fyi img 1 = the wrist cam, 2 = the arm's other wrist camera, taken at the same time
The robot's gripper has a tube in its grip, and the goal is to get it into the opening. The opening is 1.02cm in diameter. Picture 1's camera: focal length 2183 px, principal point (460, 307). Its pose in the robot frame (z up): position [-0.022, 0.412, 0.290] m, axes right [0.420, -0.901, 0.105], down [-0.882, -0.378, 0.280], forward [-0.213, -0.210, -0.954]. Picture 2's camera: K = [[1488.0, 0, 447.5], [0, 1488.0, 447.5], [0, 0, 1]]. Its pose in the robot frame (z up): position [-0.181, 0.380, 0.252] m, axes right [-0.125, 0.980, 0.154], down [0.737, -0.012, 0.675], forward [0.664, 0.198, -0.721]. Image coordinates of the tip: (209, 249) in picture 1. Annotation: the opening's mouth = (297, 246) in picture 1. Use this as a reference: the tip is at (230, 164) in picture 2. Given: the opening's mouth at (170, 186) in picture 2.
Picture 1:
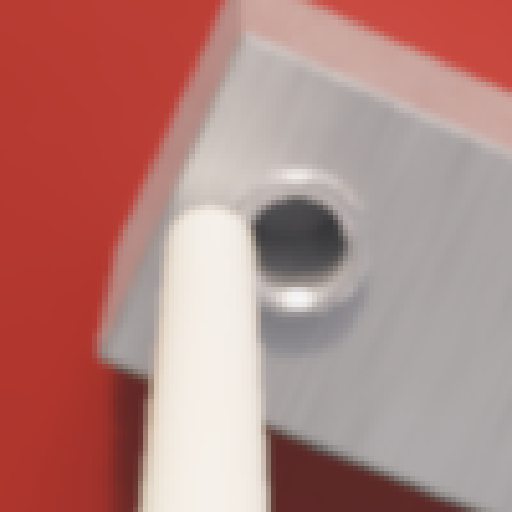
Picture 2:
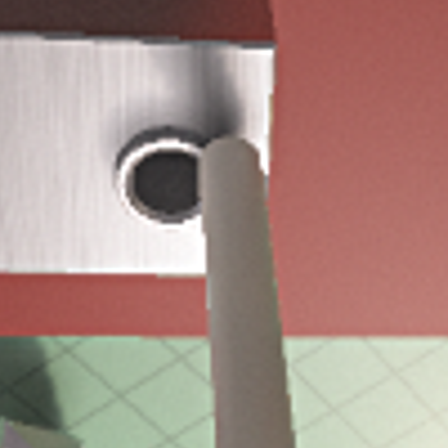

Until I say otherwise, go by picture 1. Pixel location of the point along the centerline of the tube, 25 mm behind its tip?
(208, 321)
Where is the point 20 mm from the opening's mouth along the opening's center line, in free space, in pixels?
(304, 302)
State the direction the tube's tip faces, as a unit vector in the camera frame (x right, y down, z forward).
[-0.11, -0.28, 0.95]
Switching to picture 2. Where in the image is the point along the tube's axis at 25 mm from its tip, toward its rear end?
(240, 275)
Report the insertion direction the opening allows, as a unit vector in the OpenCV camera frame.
[-0.15, -0.68, 0.72]
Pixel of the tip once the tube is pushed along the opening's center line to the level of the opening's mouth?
(230, 163)
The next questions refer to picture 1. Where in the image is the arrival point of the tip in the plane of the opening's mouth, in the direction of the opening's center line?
(209, 249)
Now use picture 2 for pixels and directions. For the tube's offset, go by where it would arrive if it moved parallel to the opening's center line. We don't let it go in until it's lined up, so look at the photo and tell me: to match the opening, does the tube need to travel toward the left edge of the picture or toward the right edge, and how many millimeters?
Toward the left edge, 8.1 mm
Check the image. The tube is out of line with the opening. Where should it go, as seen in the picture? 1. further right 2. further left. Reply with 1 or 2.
2
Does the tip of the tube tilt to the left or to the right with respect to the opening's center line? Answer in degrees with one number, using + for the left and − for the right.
0
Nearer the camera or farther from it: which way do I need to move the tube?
Farther from it.
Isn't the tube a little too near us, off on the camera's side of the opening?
Yes
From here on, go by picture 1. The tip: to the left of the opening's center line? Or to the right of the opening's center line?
Left
